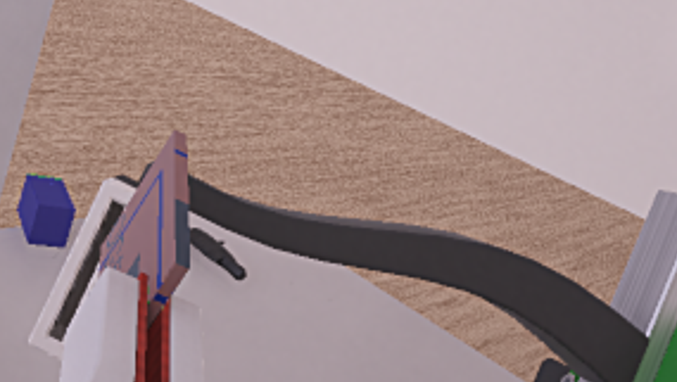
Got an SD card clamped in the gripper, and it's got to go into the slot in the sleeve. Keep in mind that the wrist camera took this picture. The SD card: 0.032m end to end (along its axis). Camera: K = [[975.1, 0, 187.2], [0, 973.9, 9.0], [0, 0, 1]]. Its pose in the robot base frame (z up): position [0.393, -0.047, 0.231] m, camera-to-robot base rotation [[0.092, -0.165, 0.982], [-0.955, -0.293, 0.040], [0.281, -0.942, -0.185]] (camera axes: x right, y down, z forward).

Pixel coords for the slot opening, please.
(86, 270)

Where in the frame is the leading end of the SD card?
(143, 191)

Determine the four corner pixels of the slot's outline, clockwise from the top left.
(111, 199), (125, 206), (61, 342), (47, 336)

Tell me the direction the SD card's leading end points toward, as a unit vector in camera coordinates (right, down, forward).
[-0.02, -0.39, 0.92]

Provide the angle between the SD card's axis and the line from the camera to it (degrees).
33

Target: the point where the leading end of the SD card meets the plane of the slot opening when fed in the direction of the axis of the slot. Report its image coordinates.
(146, 188)

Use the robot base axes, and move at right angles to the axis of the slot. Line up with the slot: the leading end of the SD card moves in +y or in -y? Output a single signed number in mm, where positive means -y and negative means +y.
-5

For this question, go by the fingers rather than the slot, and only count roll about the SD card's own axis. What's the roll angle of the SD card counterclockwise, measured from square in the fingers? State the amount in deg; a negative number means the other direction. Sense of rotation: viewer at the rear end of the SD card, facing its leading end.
0

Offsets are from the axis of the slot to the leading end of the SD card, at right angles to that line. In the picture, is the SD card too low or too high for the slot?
It's too high in the picture.

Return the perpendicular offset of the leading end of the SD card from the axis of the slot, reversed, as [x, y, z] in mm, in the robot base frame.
[-5.1, 5.4, -15.0]

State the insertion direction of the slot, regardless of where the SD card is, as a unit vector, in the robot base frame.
[0.95, 0.00, -0.32]

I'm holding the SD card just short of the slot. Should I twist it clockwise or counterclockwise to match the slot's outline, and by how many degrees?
Counterclockwise, 4 degrees.

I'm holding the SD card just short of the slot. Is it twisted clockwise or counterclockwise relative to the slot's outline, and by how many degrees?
Clockwise, 4 degrees.

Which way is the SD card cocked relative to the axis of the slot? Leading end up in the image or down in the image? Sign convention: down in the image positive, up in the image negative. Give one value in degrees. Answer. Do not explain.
-31

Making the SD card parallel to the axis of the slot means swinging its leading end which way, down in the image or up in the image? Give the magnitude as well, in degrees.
31 degrees down
